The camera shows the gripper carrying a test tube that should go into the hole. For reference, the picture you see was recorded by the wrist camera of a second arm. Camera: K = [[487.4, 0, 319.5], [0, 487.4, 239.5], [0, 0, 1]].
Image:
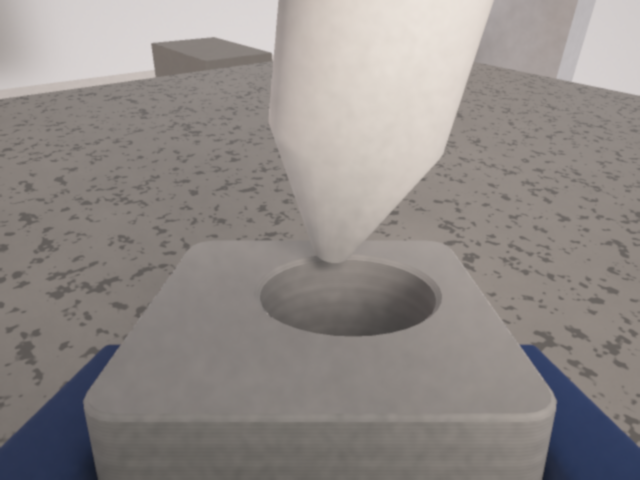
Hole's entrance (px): (347,288)
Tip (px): (331,250)
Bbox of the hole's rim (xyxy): [259, 256, 436, 332]
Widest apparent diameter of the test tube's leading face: 37 px
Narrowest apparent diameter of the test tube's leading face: 23 px
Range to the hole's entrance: 6.1 cm
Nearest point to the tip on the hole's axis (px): (347,276)
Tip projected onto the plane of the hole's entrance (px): (331,261)
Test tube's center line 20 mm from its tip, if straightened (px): (333,103)

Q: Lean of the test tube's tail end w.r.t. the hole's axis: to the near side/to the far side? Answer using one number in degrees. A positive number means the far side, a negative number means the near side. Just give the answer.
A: -17

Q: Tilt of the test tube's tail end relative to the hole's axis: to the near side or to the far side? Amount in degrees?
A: Near side, 17°

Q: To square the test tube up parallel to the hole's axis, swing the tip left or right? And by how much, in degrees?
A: Right, 9°

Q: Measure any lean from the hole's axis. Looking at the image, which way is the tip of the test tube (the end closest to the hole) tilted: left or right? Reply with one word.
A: left

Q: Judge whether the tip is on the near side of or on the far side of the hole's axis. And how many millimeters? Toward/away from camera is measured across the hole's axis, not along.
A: Far side, 8.7 mm

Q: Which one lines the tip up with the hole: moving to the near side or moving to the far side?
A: Near side

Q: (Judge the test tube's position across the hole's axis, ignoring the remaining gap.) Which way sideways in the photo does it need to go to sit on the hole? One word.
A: right
